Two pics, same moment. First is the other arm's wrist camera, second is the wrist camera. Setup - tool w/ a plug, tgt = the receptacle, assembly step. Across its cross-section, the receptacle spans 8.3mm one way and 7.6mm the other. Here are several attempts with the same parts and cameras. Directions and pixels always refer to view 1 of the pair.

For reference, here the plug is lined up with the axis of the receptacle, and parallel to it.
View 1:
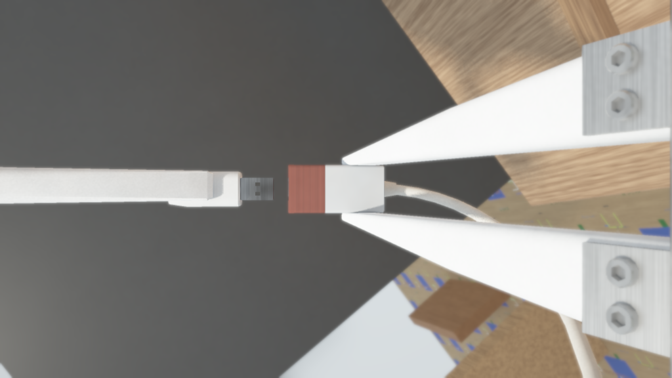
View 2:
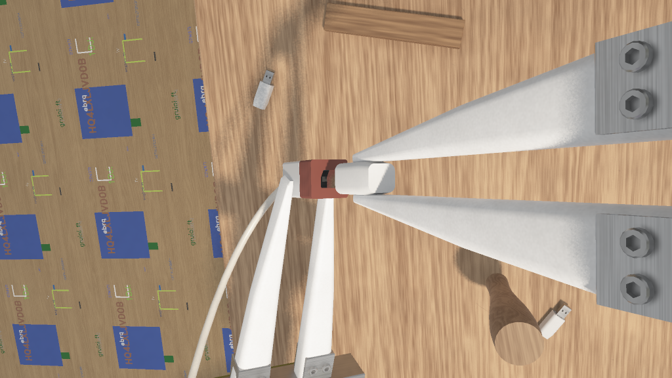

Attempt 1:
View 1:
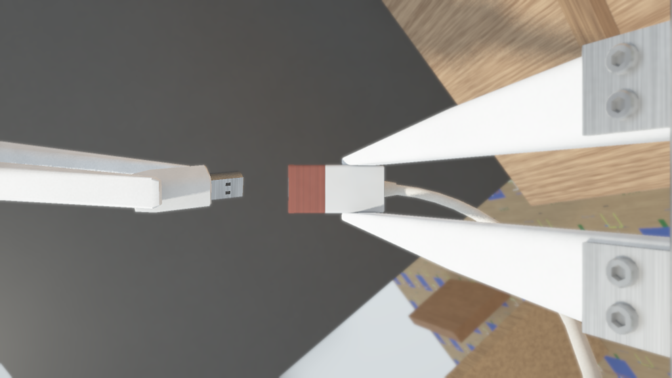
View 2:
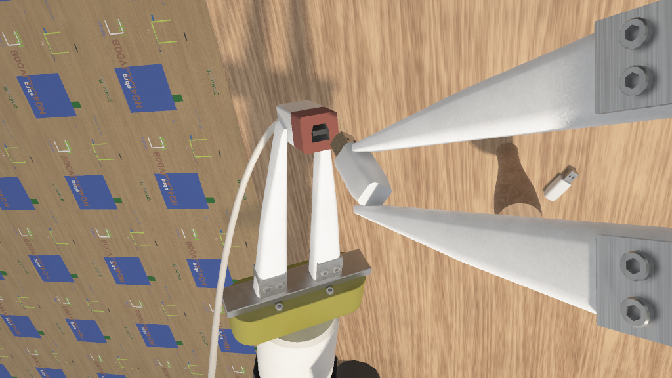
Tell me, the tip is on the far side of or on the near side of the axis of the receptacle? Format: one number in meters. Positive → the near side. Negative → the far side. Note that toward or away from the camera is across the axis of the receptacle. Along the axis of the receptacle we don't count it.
-0.0002

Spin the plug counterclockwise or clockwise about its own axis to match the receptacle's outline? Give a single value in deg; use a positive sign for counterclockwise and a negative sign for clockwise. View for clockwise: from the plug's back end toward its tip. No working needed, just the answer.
+31
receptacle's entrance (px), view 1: [288, 188]

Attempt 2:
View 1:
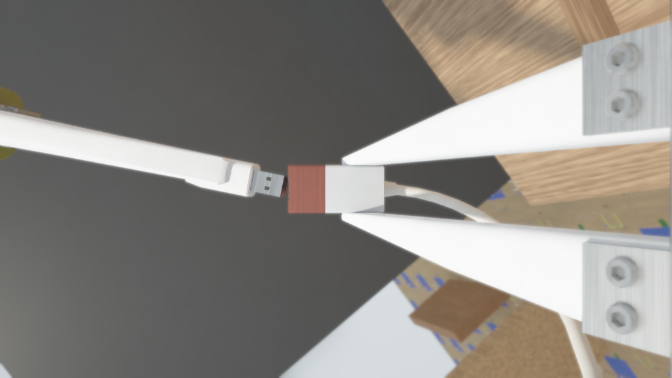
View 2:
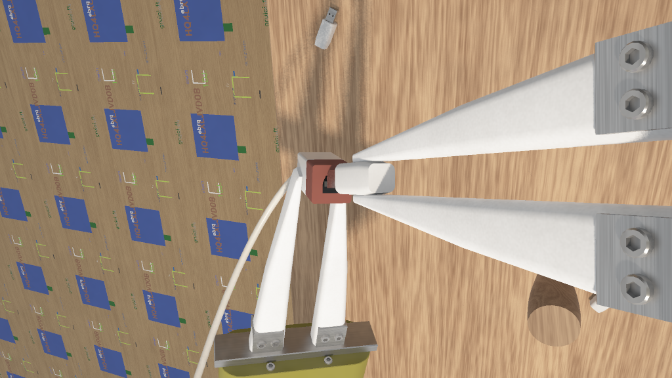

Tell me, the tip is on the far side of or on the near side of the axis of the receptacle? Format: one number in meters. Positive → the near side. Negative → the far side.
-0.0027

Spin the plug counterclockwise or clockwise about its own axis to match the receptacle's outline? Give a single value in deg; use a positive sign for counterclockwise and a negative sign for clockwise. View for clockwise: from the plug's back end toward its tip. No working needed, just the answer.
+1
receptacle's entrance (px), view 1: [288, 188]

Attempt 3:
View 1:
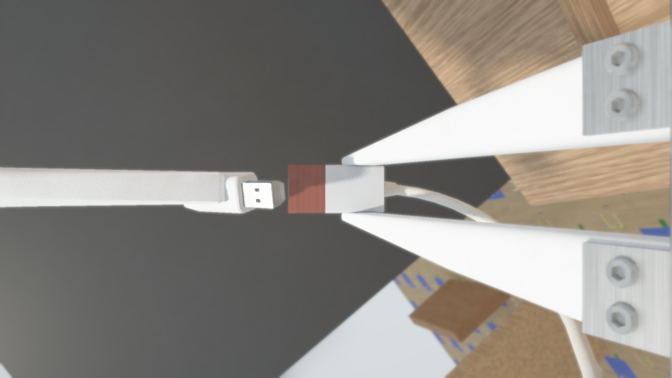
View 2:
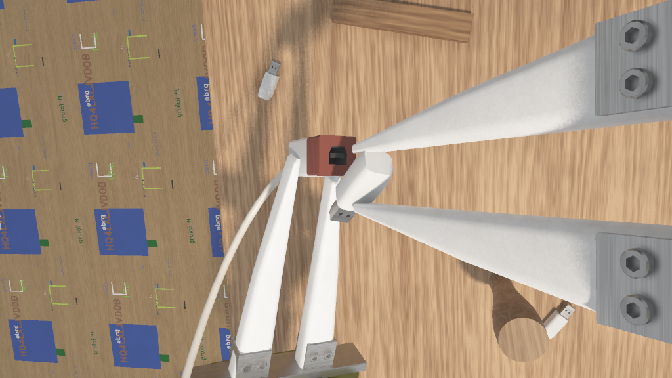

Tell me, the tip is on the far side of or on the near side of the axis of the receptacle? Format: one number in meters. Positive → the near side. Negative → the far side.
+0.0243

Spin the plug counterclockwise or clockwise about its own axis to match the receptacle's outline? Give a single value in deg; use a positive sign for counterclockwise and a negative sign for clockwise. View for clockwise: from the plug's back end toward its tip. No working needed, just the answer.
+12
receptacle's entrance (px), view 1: [288, 188]

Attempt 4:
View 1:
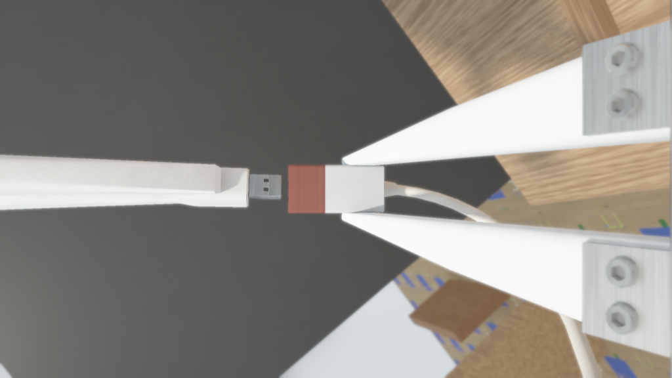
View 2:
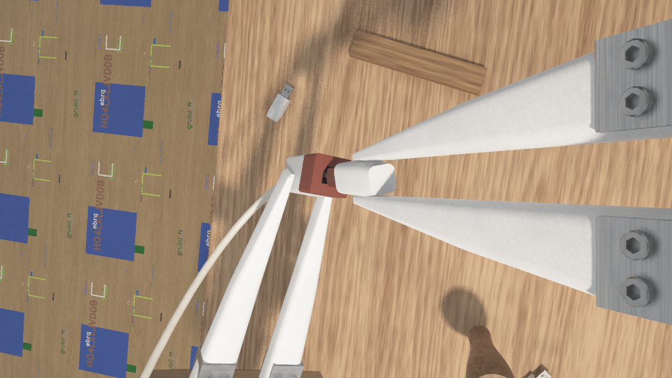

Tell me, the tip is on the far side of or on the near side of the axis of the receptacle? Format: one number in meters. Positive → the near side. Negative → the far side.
0.0000

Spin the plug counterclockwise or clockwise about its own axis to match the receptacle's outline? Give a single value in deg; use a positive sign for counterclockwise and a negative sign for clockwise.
-20
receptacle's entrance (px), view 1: [288, 188]

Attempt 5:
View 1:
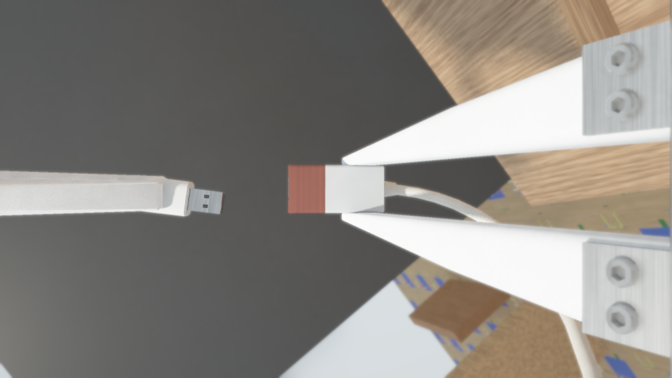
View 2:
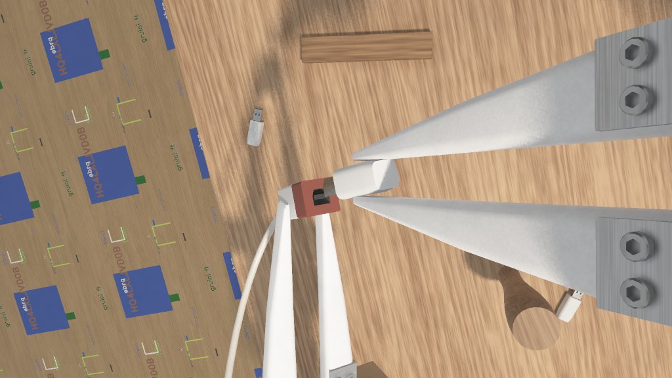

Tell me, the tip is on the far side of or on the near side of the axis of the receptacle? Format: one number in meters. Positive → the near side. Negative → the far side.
-0.0026

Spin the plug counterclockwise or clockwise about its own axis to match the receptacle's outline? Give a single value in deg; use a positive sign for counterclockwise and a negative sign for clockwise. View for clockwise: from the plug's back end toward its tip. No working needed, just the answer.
-1
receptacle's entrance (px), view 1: [288, 188]
